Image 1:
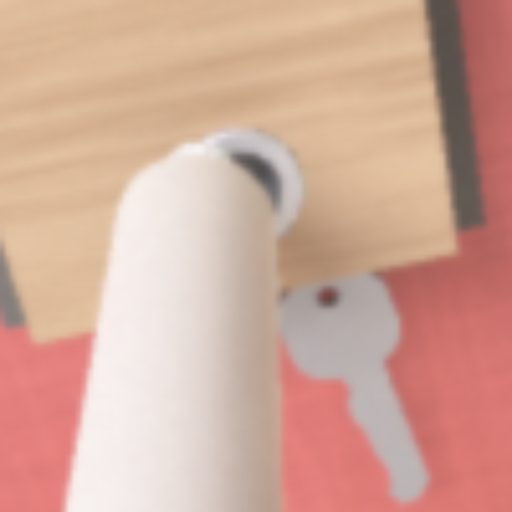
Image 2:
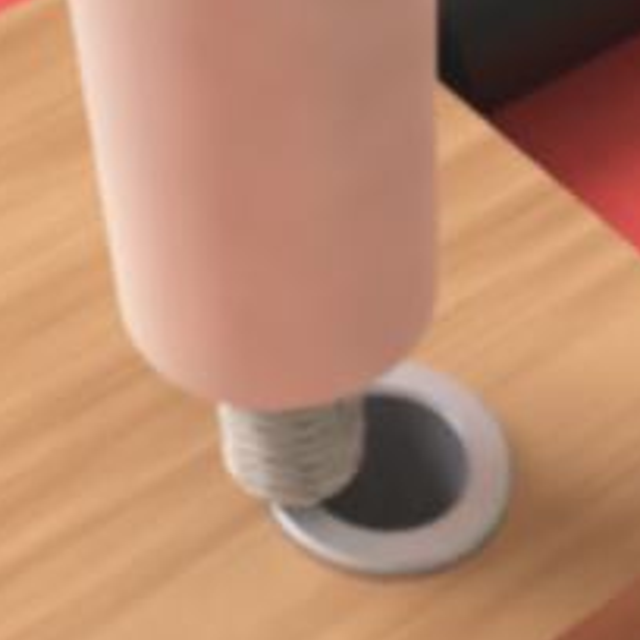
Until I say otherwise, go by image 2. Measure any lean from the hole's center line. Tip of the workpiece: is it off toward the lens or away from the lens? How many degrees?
Away from the lens, 2°
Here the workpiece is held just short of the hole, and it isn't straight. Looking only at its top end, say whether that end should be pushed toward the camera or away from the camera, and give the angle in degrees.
Away from the camera, 2°
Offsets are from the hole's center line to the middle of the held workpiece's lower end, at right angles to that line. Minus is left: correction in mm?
6.3 mm
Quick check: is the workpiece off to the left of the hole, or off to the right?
It's off to the left.
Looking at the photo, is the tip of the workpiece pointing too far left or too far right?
It's pointing too far right.
